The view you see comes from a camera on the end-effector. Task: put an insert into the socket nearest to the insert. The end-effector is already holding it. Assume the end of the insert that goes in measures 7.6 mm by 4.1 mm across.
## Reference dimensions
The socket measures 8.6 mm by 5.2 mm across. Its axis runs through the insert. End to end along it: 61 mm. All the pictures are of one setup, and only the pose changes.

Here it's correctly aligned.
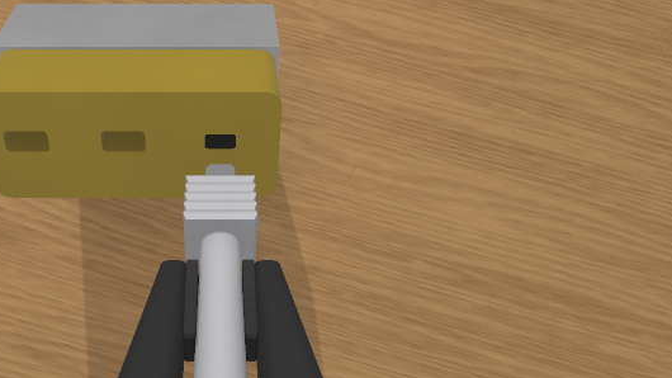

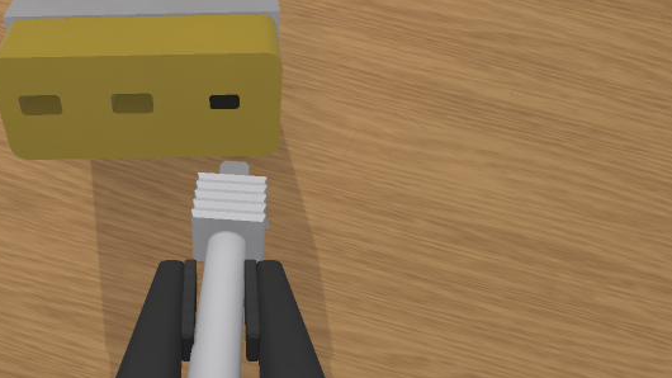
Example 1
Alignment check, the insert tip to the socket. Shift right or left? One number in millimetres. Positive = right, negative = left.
-2.6
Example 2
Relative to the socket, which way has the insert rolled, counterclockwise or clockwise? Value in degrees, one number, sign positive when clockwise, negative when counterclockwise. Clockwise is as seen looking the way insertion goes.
1
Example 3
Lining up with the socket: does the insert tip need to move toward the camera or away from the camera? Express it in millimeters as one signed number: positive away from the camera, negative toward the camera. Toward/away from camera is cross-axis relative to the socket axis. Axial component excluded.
-2.3
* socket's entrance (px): (224, 101)
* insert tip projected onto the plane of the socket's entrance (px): (233, 108)

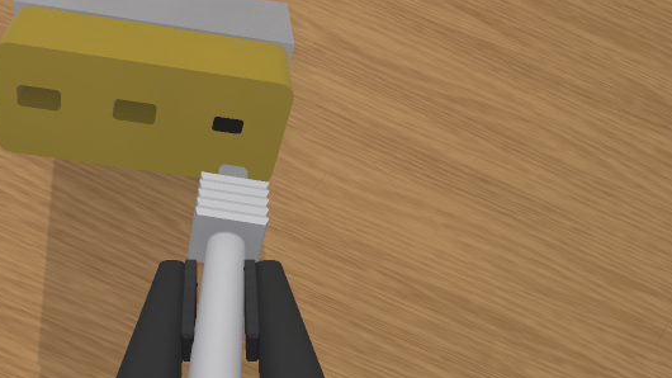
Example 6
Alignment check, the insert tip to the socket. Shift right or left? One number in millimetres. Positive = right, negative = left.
-1.4
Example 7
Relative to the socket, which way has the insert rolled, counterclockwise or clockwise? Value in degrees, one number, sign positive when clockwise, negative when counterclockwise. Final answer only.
-2
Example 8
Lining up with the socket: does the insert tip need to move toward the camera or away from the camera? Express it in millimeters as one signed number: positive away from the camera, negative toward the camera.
-0.7
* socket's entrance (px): (227, 125)
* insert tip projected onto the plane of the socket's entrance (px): (232, 127)

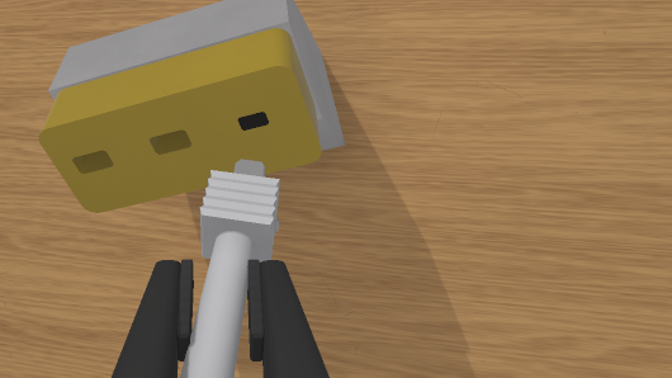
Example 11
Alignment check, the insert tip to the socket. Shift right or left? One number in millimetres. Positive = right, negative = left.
0.6
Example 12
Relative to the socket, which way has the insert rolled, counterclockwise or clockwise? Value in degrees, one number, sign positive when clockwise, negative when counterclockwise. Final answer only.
20
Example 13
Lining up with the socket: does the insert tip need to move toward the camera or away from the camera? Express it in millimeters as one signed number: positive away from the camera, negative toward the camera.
5.8
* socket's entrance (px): (253, 121)
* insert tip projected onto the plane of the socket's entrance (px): (251, 105)

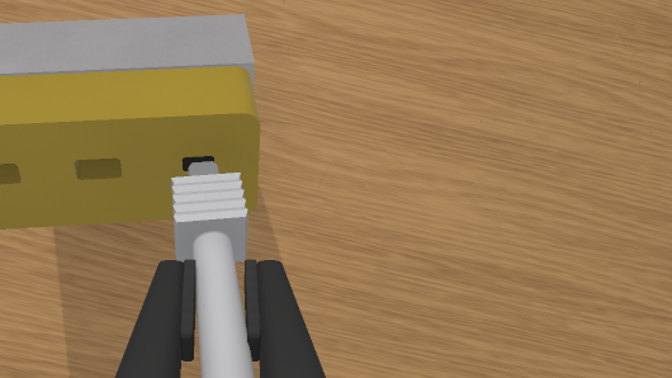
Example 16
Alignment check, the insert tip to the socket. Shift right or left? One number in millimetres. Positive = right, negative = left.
-1.0
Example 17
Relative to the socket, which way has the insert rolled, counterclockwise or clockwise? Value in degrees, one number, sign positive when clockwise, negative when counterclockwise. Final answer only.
0
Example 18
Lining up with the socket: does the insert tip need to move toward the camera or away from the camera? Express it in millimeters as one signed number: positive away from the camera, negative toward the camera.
3.6
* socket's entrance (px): (198, 163)
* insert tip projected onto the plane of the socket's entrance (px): (201, 153)

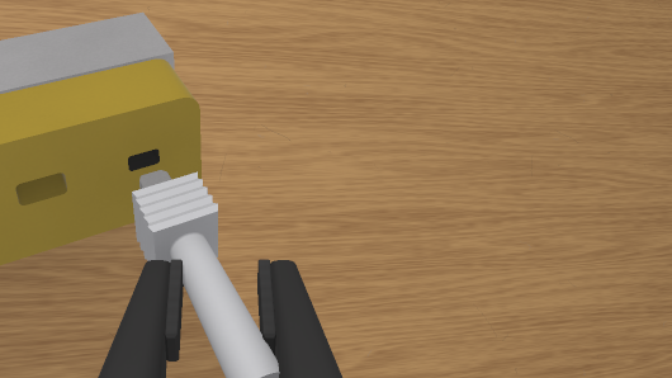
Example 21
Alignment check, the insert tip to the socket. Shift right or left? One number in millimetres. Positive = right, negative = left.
0.3
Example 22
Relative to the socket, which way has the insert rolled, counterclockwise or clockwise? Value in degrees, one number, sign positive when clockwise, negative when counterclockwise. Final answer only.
0
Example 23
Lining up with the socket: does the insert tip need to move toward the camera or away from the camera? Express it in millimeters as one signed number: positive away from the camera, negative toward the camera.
-0.1
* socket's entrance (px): (143, 160)
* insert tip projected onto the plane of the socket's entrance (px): (143, 160)

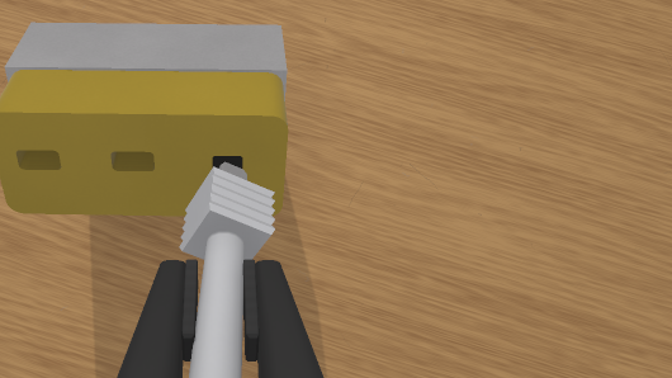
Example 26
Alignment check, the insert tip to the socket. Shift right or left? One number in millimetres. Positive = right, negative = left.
-1.2
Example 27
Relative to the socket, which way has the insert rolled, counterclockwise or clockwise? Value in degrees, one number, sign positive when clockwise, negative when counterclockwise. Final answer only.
26
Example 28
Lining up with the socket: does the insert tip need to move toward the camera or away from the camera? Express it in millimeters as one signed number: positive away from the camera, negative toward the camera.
7.0
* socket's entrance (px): (227, 163)
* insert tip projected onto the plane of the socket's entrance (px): (232, 143)
